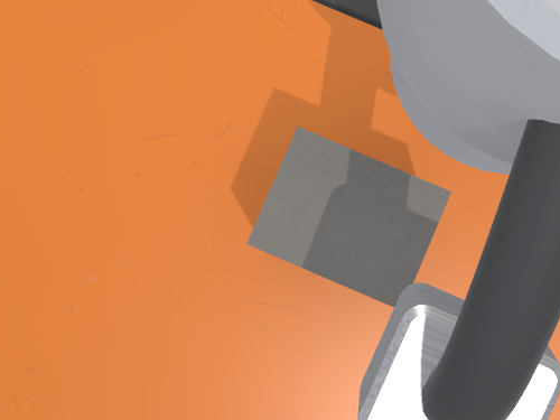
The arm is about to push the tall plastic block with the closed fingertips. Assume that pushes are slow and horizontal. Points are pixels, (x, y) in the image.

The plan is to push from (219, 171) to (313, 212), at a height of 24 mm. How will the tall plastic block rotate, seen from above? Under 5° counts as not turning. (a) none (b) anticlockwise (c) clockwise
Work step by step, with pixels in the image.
In the image, it goes mostly right.
The center of mass is at (347, 224).
The push's line passes through the center of mass.
Pushing right, through the center of mass, slides it with almost no turn.
Answer: a
